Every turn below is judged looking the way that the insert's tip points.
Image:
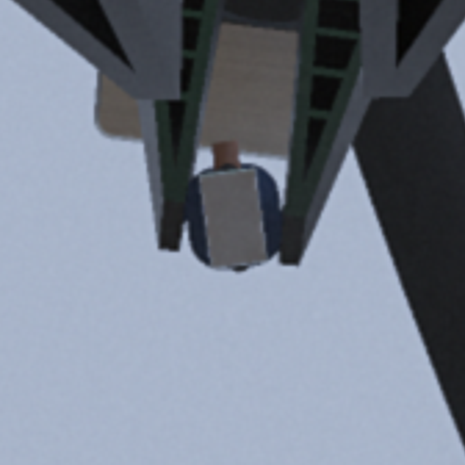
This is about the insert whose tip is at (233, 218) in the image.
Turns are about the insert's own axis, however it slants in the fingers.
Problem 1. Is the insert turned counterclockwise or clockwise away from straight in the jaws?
Clockwise
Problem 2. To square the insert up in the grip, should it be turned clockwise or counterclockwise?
Counterclockwise
